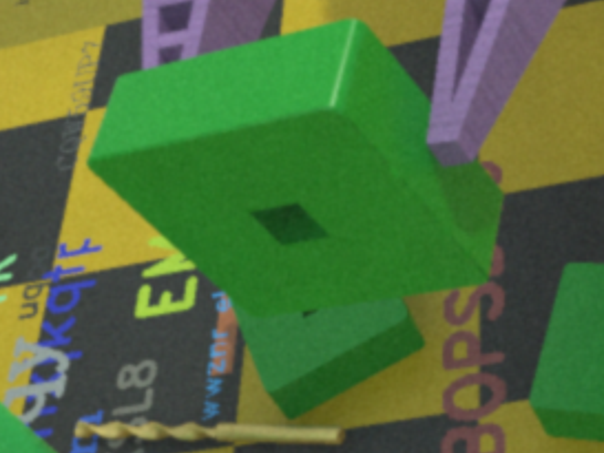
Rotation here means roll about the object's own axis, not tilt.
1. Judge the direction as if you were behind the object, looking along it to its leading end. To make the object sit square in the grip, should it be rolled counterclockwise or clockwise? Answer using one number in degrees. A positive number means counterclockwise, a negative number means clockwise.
+4
